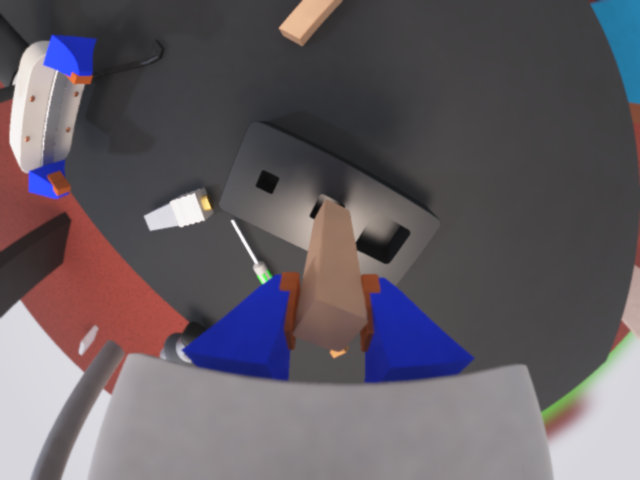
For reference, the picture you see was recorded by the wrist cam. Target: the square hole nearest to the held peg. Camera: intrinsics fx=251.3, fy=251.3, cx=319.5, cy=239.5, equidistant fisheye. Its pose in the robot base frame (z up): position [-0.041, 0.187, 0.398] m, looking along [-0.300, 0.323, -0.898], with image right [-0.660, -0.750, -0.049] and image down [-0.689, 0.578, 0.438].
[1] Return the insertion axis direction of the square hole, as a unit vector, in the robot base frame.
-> [0.00, 0.00, -1.00]
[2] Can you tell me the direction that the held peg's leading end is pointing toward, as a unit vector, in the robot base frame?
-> [0.00, 0.00, -1.00]
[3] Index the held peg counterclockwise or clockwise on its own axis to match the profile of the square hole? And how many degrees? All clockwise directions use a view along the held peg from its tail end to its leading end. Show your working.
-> Across its leading end, its midline runs from (319, 210) to (344, 222)
Matched to the square hole, that would run from (319, 210) to (344, 222)
So it's rolled about 0°
Answer: 0°
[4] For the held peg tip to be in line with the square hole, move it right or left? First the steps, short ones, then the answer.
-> Leading end at (331, 216), square hole at (327, 211)
Gap along the axis ≈ 10.6 mm
Pushed straight in, it lands at (331, 211)
Its miss has a component of 4.7 px right
Scale that way ≈ 1.47 px/mm
Offset = 4.7 / 1.47 = 3.2 mm
Answer: left
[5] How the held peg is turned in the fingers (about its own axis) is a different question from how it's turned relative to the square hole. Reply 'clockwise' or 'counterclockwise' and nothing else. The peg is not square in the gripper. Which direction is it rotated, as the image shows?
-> clockwise
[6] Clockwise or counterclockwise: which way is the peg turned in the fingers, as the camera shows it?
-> clockwise
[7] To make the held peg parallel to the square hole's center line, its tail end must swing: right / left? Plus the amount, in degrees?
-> 0°
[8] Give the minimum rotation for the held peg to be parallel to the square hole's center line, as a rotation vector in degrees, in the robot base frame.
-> [0, 0, 0]
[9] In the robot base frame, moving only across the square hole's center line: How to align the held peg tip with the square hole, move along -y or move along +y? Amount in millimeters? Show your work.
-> Move right ≈ -3.2 mm, along [-0.68, -0.73, 0.00]
Move to the far side ≈ 0.3 mm, along [-0.73, 0.68, 0.00]
y: -3.2 × -0.73 + 0.3 × 0.68 = 2.5 mm
Answer: +y, 2.5 mm
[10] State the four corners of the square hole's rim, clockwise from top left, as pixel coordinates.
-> (321, 193), (346, 206), (332, 228), (308, 216)
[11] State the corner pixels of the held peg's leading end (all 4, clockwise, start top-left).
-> (325, 198), (350, 211), (337, 234), (312, 222)
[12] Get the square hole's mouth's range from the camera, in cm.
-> 17.1 cm
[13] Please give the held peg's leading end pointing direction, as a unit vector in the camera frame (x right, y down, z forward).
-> [0.05, -0.44, 0.90]
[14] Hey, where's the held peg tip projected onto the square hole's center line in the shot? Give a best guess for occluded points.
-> (326, 216)
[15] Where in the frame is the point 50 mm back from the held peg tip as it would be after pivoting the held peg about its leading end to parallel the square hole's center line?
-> (331, 255)
